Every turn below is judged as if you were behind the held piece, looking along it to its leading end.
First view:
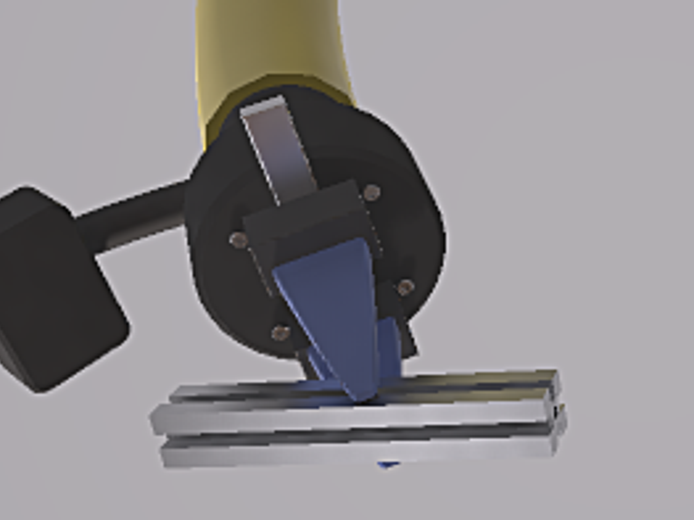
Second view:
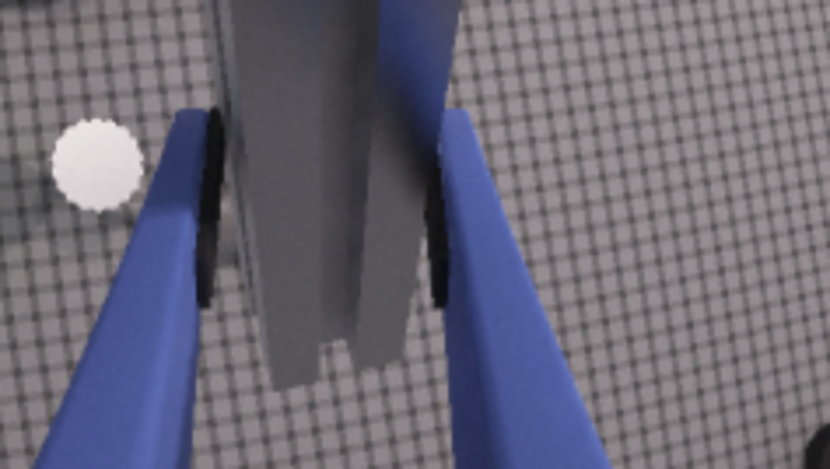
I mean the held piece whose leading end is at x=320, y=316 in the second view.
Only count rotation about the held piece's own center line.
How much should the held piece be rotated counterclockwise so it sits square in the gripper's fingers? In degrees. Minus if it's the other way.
-14.9
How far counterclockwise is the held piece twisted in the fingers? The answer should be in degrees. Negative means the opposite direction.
14.9
